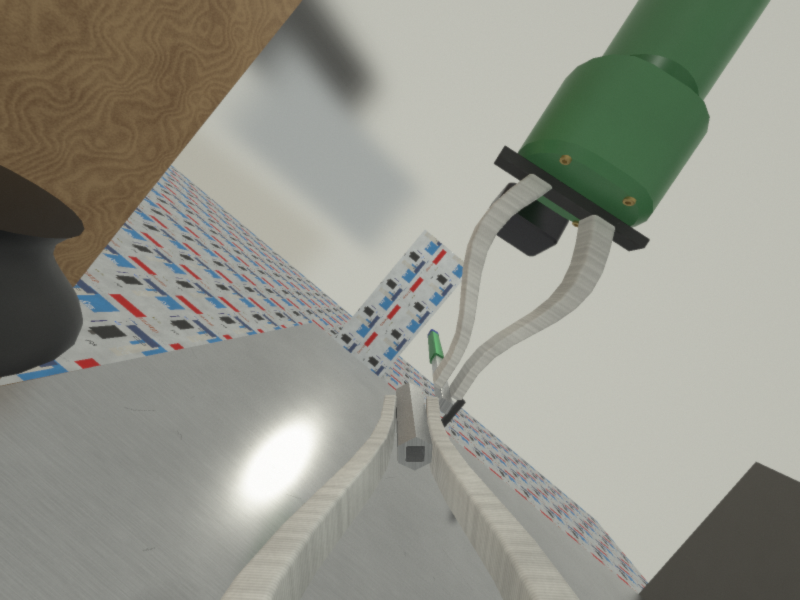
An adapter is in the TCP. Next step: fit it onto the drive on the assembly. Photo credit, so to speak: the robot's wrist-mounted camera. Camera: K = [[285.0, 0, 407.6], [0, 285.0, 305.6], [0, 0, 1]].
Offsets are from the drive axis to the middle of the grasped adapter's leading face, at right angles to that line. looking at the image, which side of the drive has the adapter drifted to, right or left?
left
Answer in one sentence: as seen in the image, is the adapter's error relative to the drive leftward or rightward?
Its error is leftward.
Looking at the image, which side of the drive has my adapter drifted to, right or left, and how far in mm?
Left, 17 mm
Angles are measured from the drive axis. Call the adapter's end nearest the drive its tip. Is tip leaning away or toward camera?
toward
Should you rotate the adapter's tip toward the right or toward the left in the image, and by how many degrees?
Toward the right, 6°
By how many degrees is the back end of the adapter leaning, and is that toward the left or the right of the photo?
6°, toward the right.
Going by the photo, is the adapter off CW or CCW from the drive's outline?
It's off 28° CCW.
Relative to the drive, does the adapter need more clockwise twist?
Yes.
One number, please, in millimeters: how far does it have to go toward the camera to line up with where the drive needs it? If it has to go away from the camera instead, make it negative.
-6 mm
